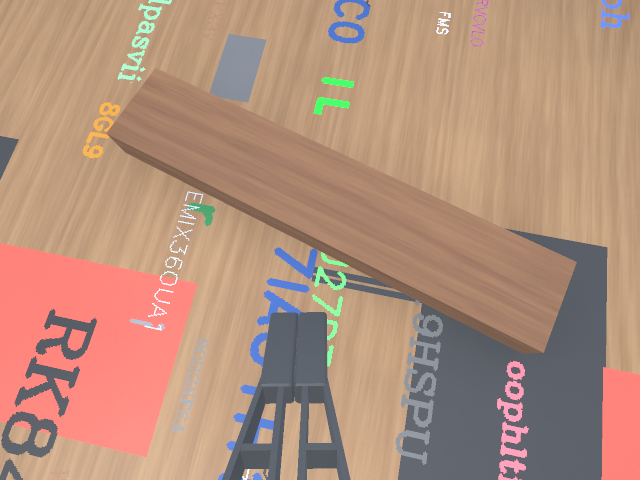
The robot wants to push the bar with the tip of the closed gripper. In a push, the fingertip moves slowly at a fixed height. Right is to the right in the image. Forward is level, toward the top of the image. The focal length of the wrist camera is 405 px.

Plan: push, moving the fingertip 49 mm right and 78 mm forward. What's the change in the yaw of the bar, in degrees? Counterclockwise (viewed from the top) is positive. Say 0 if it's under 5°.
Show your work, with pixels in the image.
The push goes from [299, 320] to [427, 117].
In the image, it goes mostly up.
The center of mass is at [327, 201].
The push's line passes right of the center of mass.
Pushing up, right of the center of mass, turns it counterclockwise.
Answer: 42

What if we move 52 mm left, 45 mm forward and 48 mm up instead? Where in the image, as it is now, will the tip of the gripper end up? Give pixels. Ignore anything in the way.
[84, 128]

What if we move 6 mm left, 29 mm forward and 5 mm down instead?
[285, 242]
